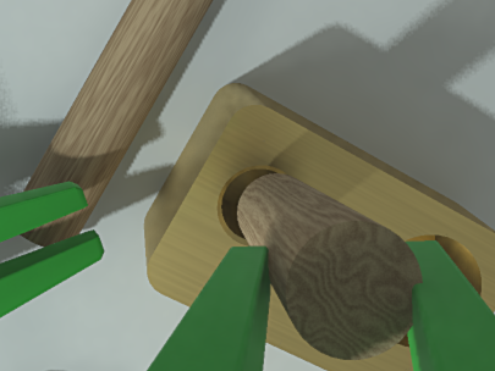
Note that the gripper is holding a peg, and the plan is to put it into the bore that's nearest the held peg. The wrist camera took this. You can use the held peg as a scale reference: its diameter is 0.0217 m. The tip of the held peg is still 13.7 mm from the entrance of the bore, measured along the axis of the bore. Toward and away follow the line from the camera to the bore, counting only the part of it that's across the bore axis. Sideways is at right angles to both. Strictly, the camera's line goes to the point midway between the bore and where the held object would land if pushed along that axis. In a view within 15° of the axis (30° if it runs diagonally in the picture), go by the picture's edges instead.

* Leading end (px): (276, 212)
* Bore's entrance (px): (259, 206)
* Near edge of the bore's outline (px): (241, 175)
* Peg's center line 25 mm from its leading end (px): (288, 223)
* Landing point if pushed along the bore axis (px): (268, 199)
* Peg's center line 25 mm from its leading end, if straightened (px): (293, 241)
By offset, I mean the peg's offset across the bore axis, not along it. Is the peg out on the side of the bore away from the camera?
No
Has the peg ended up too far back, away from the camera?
No
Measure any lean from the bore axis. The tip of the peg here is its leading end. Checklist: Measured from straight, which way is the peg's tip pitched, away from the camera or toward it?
The tip is pitched 10° away from the camera.
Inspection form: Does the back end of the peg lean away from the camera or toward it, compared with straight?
The back end leans 10° toward the camera.
